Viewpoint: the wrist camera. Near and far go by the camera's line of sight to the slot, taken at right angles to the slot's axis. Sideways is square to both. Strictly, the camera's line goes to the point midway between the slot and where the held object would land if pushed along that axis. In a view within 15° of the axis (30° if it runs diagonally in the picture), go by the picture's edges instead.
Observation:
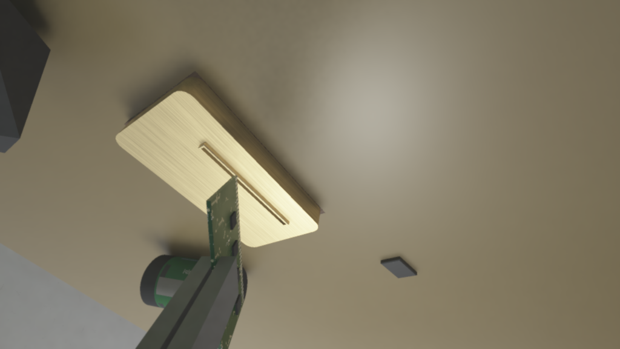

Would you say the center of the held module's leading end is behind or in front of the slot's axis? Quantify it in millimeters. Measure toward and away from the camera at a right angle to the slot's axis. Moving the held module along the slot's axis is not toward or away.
Behind, 3 mm
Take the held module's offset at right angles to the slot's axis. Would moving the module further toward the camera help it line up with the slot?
Yes
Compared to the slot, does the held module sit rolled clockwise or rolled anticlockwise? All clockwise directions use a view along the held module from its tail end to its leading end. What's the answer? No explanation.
Clockwise
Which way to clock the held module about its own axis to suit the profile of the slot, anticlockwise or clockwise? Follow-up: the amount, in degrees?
Anticlockwise, 32 degrees
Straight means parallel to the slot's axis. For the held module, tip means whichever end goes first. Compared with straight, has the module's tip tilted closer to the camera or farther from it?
Farther from the camera.
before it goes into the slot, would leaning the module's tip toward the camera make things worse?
no
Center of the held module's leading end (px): [239, 241]
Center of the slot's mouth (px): [248, 190]
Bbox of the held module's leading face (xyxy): [234, 177, 243, 299]
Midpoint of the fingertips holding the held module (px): [221, 273]
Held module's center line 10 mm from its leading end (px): [234, 250]
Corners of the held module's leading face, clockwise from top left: [234, 177], [237, 177], [243, 299], [240, 299]
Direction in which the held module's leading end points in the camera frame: [0.00, -0.22, 0.98]
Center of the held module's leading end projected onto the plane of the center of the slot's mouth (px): [255, 197]
